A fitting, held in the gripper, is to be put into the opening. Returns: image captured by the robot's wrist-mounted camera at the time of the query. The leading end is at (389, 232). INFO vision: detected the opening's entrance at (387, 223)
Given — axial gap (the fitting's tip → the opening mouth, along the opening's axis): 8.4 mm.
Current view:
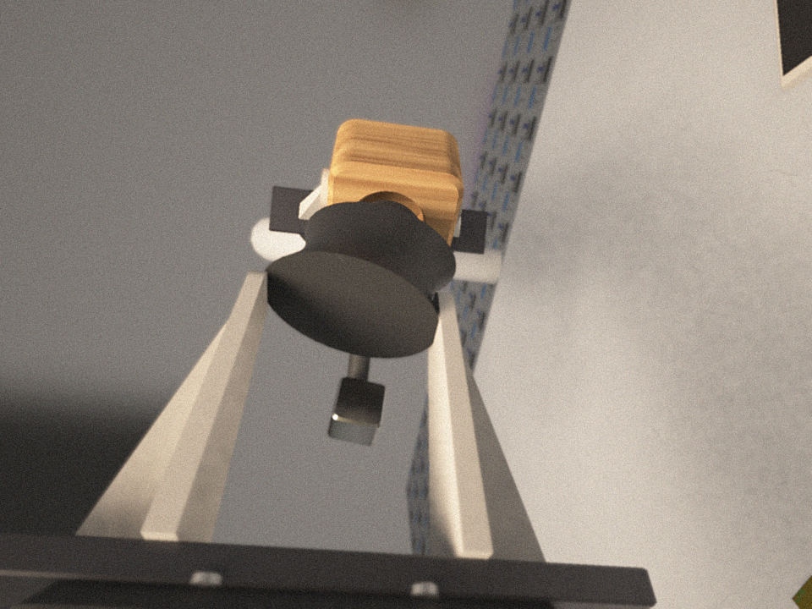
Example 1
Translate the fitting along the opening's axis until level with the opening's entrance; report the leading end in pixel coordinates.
(390, 217)

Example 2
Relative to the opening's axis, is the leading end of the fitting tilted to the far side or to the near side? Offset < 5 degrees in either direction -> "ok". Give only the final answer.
far side

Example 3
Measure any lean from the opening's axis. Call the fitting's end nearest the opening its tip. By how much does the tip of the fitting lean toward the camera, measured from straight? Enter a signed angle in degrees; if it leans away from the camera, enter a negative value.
-10°

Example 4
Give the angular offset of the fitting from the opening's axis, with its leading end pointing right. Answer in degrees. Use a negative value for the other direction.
+13

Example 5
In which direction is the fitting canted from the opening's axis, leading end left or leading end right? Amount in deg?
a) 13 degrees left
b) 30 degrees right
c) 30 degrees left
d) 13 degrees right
d

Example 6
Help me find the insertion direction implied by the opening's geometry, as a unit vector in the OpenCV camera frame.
[0.01, -0.72, 0.69]

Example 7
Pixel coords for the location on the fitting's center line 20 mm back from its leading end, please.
(373, 262)

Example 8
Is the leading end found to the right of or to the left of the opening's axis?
right

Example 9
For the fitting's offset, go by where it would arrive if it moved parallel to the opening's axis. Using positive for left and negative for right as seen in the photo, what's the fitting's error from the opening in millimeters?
-1 mm

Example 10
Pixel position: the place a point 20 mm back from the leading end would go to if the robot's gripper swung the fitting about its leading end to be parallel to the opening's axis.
(387, 273)

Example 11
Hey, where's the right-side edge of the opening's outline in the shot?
(423, 225)

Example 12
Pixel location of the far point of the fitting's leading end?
(386, 262)

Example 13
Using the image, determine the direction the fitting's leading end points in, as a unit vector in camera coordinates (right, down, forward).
[0.22, -0.57, 0.79]

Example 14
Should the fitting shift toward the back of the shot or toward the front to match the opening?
Toward the back
